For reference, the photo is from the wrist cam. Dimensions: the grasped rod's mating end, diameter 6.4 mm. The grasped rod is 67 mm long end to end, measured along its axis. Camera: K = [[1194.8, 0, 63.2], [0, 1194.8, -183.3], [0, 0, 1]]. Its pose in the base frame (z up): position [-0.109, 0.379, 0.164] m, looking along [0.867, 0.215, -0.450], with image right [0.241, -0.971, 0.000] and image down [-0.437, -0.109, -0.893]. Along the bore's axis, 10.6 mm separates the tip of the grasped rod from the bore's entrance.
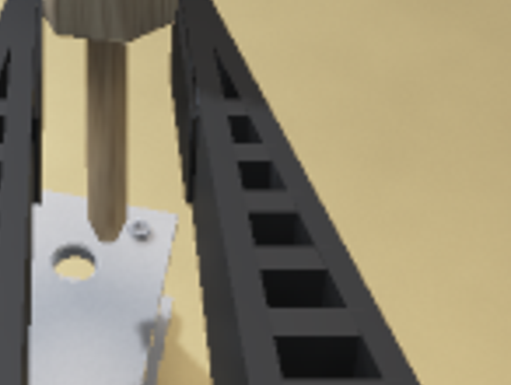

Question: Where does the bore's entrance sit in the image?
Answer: (75, 261)
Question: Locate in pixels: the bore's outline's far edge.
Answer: (75, 244)
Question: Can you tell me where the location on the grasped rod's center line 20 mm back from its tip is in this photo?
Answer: (107, 118)
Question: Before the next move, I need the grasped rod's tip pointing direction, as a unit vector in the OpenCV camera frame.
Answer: [0.01, 0.97, 0.23]
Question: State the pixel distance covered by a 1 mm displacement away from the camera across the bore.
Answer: 4.8
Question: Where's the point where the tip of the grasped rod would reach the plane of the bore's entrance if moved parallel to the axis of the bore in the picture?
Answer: (106, 286)
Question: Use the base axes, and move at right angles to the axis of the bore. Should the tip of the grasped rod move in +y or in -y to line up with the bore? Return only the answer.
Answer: +y
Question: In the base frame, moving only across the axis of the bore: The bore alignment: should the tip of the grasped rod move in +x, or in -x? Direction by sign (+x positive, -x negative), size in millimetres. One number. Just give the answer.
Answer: 3.7
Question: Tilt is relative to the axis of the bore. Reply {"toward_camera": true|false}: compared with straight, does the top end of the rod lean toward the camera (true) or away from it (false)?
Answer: {"toward_camera": false}
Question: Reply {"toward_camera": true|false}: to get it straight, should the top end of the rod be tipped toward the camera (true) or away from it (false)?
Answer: {"toward_camera": true}
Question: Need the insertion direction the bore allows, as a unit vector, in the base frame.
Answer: [0.00, 0.00, -1.00]
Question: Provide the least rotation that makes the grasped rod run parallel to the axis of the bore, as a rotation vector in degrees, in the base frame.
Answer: [4, -13, 0]
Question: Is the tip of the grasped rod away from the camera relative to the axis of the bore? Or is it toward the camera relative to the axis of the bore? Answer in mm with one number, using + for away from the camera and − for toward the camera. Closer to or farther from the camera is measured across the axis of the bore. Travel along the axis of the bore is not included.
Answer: -4.9
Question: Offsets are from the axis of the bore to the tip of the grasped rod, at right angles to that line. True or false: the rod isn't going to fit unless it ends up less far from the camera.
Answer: False
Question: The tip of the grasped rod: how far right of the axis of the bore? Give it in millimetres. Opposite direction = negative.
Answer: 5.1
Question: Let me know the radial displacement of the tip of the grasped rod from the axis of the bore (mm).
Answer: 7.0 mm
